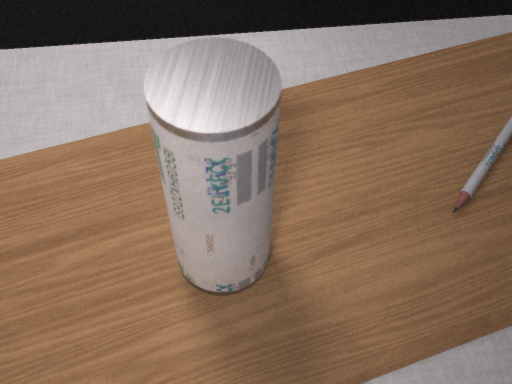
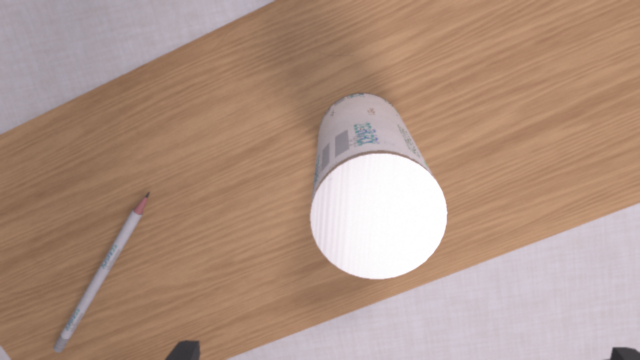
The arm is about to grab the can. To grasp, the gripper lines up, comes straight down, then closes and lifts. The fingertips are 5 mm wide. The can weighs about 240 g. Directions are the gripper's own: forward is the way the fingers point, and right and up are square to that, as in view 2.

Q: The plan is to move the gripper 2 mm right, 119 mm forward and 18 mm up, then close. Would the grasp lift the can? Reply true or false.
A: false

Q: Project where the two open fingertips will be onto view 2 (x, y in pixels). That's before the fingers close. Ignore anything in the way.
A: (267, 140) and (487, 142)

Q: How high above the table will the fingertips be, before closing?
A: 104 mm

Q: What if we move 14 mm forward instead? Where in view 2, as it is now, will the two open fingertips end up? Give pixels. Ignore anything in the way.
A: (212, 312) and (583, 318)
